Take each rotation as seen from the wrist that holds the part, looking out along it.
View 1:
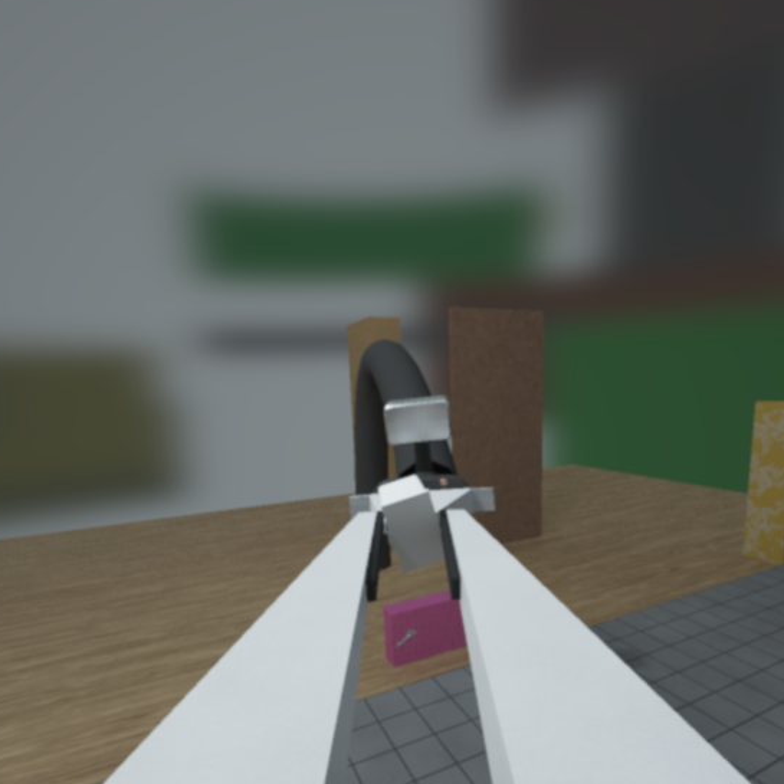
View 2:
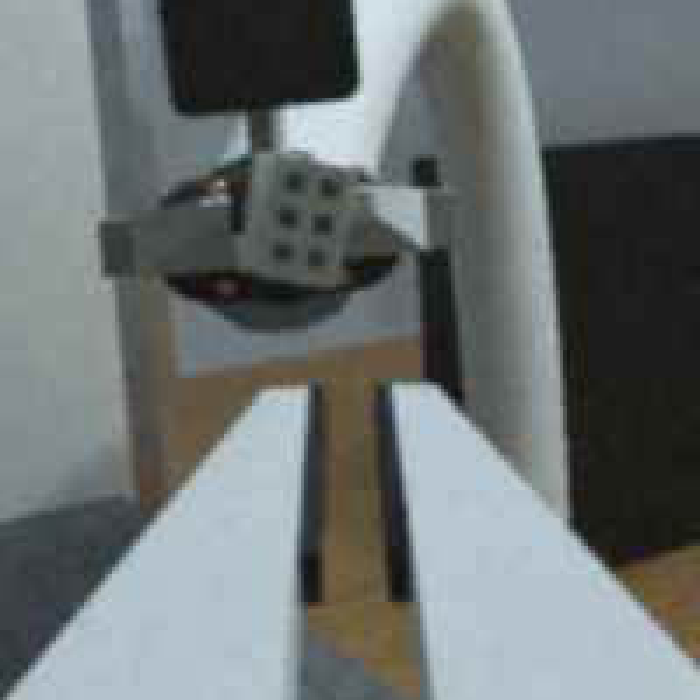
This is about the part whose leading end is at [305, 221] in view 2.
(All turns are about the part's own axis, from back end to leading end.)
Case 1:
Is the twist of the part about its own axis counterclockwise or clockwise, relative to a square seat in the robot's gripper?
counterclockwise
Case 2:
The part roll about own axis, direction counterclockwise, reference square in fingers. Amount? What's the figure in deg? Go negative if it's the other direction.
16
